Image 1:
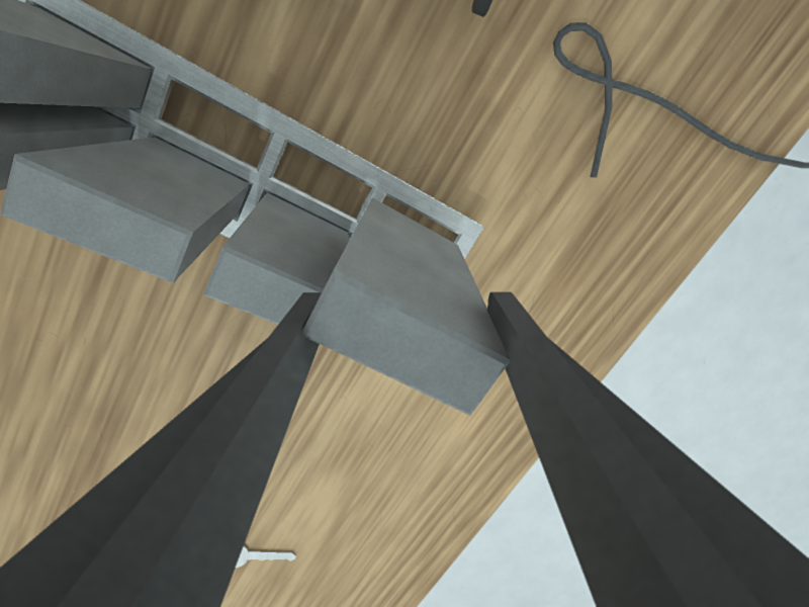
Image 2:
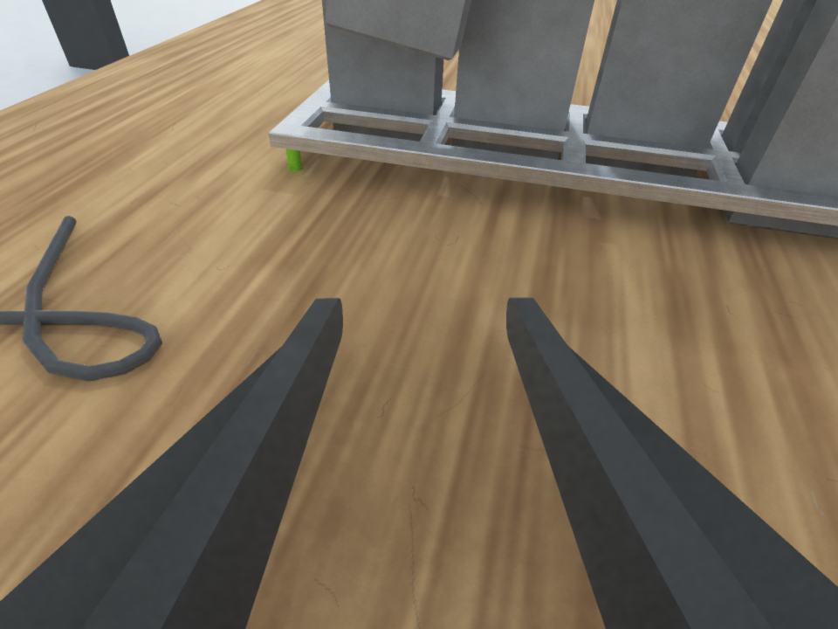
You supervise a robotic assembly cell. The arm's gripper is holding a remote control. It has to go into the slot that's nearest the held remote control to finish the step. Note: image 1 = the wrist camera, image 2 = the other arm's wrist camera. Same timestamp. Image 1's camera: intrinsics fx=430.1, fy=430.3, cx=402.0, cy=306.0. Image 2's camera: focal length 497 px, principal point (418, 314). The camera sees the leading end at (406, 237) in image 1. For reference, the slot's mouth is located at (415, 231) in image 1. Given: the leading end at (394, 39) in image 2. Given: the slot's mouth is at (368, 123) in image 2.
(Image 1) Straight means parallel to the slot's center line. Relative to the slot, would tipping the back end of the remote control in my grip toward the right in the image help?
Yes
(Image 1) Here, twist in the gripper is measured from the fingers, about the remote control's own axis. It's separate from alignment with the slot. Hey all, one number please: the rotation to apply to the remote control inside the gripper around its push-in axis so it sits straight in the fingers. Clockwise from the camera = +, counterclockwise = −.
-29°
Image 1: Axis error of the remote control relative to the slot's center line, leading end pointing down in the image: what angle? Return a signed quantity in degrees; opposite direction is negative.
2
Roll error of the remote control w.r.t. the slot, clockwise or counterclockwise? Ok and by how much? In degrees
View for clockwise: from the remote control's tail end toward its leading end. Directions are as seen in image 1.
0°
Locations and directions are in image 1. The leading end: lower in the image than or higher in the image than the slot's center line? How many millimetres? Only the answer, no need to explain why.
4.3 mm higher
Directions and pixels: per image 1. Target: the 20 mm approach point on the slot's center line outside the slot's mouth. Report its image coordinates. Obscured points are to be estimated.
(423, 241)
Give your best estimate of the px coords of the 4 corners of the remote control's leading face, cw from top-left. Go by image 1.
(373, 200), (454, 245), (437, 272), (358, 230)
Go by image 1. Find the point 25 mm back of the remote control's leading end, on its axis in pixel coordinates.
(406, 253)
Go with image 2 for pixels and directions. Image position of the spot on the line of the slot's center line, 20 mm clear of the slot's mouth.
(365, 63)
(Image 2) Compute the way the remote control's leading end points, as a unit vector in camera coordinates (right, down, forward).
[-0.19, 0.72, 0.66]
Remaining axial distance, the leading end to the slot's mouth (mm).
28.1 mm
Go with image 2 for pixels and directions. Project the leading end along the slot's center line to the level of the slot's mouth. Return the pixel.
(395, 125)
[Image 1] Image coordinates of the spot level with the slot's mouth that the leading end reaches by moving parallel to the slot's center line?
(397, 222)
